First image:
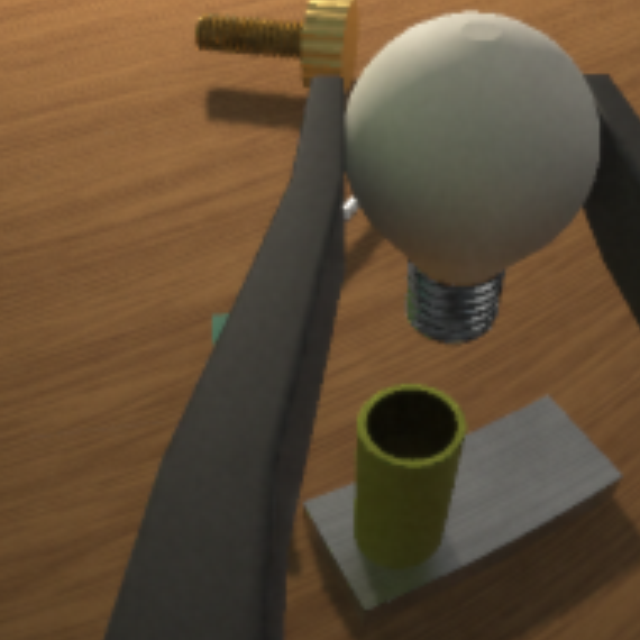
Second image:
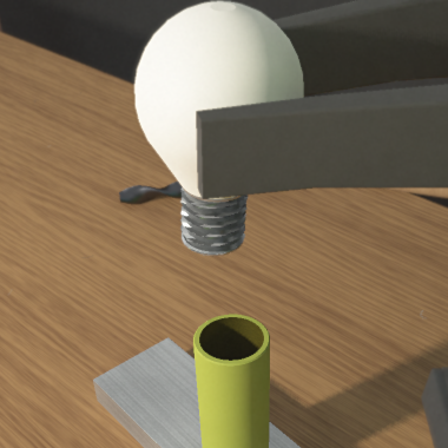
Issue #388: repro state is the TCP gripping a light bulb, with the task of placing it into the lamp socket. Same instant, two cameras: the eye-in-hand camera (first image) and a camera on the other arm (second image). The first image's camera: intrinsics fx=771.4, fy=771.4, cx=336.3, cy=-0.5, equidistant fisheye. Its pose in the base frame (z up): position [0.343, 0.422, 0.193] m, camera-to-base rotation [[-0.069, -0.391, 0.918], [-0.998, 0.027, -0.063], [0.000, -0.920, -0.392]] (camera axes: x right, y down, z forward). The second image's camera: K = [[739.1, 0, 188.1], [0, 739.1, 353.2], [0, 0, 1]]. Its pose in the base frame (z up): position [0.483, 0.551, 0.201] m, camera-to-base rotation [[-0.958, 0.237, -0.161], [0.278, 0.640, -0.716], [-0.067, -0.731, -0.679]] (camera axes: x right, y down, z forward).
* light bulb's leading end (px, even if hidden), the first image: (451, 310)
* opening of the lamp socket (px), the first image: (411, 423)
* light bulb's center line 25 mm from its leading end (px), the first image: (463, 211)
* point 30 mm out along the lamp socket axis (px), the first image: (422, 327)
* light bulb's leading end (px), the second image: (212, 238)
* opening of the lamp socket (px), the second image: (231, 338)
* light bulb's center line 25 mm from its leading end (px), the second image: (216, 151)
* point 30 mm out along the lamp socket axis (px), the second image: (228, 251)
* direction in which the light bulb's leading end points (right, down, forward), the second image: [-0.02, 0.73, 0.68]
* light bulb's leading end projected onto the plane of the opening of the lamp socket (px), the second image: (217, 328)
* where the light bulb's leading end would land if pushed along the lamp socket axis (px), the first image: (437, 411)
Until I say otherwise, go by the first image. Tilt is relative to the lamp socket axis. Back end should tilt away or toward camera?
away
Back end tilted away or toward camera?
toward
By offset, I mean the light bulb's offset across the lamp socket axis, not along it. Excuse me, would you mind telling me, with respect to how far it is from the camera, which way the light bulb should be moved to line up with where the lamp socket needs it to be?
Nearer the camera
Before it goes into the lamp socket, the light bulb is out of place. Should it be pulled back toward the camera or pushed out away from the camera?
Pulled back
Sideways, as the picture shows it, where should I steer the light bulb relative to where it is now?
Further left
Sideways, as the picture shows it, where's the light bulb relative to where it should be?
Too far right
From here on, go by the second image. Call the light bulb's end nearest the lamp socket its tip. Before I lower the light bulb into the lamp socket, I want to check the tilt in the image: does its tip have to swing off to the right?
Yes
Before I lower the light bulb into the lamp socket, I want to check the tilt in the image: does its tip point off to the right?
No
